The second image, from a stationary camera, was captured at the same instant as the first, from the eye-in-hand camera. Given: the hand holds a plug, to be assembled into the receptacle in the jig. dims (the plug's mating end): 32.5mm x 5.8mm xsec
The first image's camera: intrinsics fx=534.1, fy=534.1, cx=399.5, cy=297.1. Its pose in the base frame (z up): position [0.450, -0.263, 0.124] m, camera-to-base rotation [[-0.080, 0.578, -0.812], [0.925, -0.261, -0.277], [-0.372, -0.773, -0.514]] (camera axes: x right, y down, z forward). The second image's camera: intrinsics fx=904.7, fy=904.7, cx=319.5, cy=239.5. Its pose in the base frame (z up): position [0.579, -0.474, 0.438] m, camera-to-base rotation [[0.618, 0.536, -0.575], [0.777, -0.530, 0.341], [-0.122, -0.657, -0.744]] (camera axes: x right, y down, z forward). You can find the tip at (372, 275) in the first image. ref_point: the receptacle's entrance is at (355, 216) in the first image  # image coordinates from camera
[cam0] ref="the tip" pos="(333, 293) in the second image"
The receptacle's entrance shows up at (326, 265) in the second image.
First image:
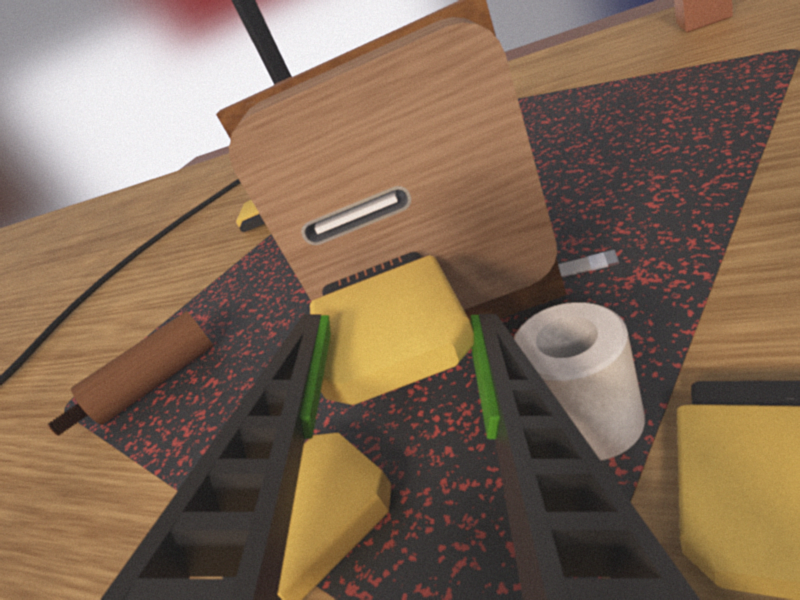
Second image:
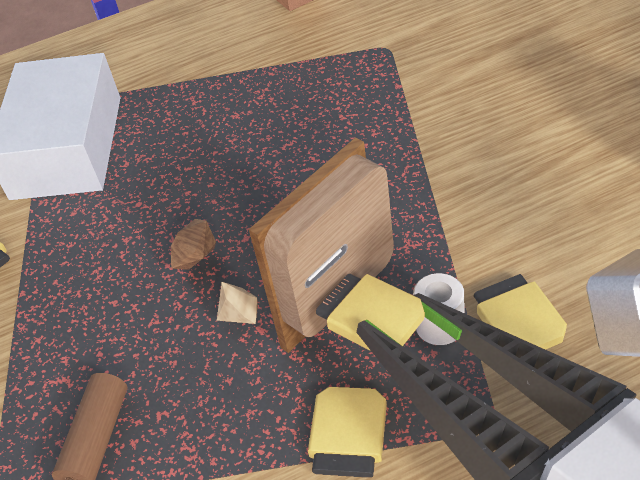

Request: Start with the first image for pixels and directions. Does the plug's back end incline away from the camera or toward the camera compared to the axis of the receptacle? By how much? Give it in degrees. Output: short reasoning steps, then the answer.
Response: Tip at (372, 275)
50 mm back along its center line: (399, 374)
If it were straight, that would be at (377, 383)
The difference has a component of 7.4 px toward the camera
At about 3.36 px/mm, that's 7.4 / 3.36 = 2.2 mm
Its back end leans asin(2.2 / 50) = 3° that way, so its tip points away from the camera
Final answer: toward, 3°
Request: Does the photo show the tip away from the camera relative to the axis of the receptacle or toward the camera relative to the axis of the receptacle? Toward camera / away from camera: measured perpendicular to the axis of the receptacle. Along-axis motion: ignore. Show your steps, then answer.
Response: The first image: tip at (372, 275), receptacle at (355, 216)
The second image: tip at (333, 293), receptacle at (326, 265)
Let g be the gap along the axis, d the offset away from the first image's camera, and s the offset to the right in the first image
s ≈ 4.4 mm
In the first image it looks 18.0 mm out along the axis: 0.4 g + 0.92 d - 0.03 s = 18.0
In the second image it looks 11.1 mm out along the axis: 0.87 g + 0.31 d + 0.38 s = 11.1
Solving: g = 4.5 mm, d = 17.7 mm
Final answer: away
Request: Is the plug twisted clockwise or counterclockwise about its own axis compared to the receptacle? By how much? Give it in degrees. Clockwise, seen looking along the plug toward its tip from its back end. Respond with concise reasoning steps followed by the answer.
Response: Across its tip, its midline runs from (323, 294) to (420, 256)
Matched to the receptacle, that would run from (324, 296) to (419, 254)
So it's rolled about 3° clockwise
Final answer: clockwise, 3°
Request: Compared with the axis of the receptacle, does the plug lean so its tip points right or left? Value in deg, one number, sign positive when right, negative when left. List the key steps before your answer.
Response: Tip at (372, 275)
50 mm back along its center line: (399, 374)
If it were straight, that would be at (377, 383)
The difference has a component of 22.2 px right
At about 4.38 px/mm, that's 22.2 / 4.38 = 5.1 mm
Its back end leans asin(5.1 / 50) = 6° that way, so its tip points left
Final answer: -6
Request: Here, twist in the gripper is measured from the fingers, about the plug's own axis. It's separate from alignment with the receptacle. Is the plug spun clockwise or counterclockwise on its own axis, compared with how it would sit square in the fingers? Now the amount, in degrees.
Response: counterclockwise, 19°
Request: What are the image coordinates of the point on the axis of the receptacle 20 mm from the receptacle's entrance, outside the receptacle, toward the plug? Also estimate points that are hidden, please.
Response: (355, 246)
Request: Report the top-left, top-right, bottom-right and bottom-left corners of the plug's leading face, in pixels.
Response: (319, 286), (418, 248), (423, 264), (327, 301)
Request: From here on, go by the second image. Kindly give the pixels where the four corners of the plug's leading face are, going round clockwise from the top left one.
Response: (349, 271), (350, 278), (316, 316), (315, 309)
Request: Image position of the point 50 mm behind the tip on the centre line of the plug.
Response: (410, 331)
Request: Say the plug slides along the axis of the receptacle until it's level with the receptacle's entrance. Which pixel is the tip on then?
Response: (327, 289)
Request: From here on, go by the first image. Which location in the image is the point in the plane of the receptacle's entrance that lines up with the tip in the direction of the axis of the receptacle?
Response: (371, 268)
